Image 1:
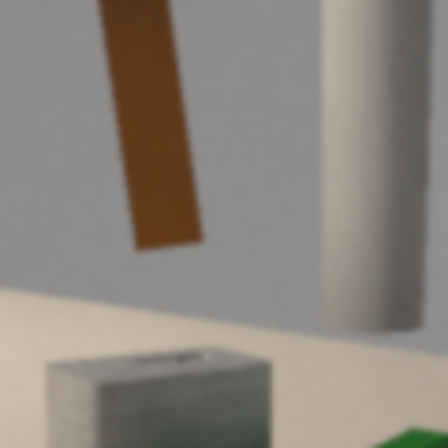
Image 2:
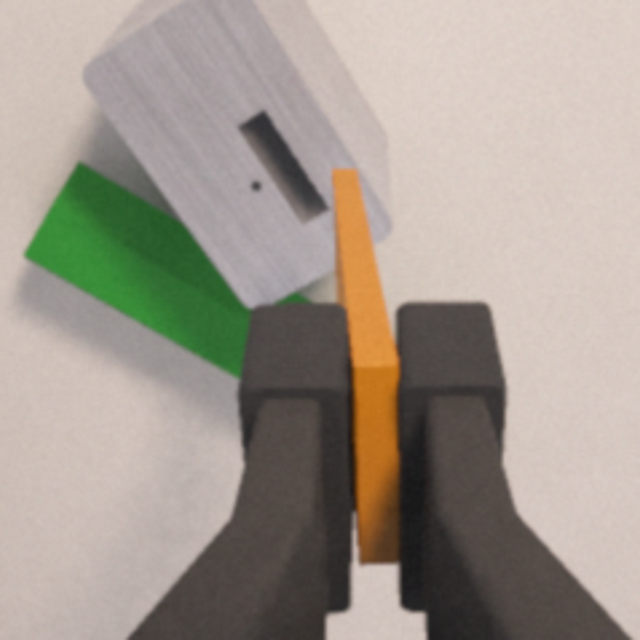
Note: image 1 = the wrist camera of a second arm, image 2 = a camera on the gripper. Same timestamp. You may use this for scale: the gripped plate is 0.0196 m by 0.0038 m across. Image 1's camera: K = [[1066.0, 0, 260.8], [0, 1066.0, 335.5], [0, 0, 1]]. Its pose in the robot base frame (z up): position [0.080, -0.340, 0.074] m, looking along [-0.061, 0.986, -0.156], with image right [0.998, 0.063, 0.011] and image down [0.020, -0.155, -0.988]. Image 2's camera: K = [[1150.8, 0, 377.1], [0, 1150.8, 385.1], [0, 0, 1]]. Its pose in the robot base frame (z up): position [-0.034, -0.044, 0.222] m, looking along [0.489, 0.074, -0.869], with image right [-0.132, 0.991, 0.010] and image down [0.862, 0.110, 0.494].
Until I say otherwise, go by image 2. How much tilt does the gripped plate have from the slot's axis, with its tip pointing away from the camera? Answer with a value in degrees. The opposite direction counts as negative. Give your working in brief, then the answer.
If it were straight, the gripped plate would be seen about 22° from end-on
It's seen about 14° from end-on
Its tail end leans 22 - 14 = 8° towards the camera, so its tip points away from the camera
=> 8
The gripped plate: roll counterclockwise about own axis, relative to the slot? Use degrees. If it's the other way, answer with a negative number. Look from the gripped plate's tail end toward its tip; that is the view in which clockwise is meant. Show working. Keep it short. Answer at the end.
Across its tip, its midline runs from x=333, y=230 to x=357, y=229
Matched to the slot, that would run from x=335, y=236 to x=356, y=223
So it's rolled about 30° clockwise
=> -30
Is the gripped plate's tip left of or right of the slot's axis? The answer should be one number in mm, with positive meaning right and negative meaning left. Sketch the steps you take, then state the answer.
Tip at x=345, y=229, slot at x=284, y=169
Gap along the axis ≈ 30.0 mm
Pushed straight in, it lands at x=348, y=167
Its miss has a component of 63.5 px right
Scale that way ≈ 5.52 px/mm
Offset = 63.5 / 5.52 = 11.5 mm
=> 11.5
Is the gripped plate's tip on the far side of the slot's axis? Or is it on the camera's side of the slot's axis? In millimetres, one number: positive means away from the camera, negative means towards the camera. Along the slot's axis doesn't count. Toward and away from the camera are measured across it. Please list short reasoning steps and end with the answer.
Image 2: tip at x=345, y=229, slot at x=284, y=169
Image 1: tip at x=170, y=247, slot at x=170, y=358
Let g be the gap along the axis, d the offset away from image 2's camera, and s the offset to the right in image 2
s ≈ 11.5 mm
In image 2 it looks 7.4 mm out along the axis: 0.33 g + 0.94 d - 0.08 s = 7.4
In image 1 it looks 31.6 mm out along the axis: 0.98 g - 0.03 d + 0.17 s = 31.6
Solving: g = 30.2 mm, d = -1.7 mm
=> -1.7
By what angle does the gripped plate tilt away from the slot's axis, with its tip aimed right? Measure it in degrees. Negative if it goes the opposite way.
-2
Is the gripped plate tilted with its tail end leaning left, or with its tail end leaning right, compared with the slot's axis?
right
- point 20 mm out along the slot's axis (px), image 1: x=170, y=286
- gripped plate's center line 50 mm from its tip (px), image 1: x=144, y=70
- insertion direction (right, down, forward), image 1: [-0.01, 0.99, 0.16]
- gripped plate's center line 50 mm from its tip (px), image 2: x=359, y=330
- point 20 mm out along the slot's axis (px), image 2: x=276, y=209
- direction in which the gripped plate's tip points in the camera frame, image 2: [-0.06, -0.36, 0.93]
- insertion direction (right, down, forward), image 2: [-0.01, -0.49, 0.87]
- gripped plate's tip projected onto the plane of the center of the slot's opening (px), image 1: x=170, y=350
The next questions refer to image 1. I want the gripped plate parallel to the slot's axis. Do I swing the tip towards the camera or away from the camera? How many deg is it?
away, 3°
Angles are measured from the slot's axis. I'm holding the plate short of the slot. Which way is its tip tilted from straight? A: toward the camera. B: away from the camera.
A
